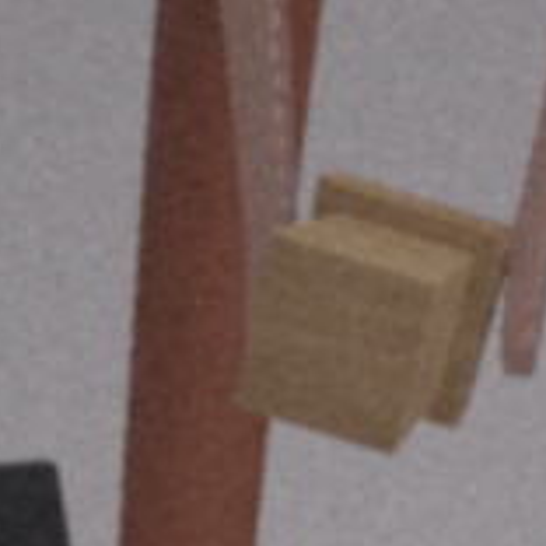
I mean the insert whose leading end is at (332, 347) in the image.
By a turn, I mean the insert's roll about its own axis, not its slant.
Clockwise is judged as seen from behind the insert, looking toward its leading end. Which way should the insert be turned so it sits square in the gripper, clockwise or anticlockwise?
clockwise
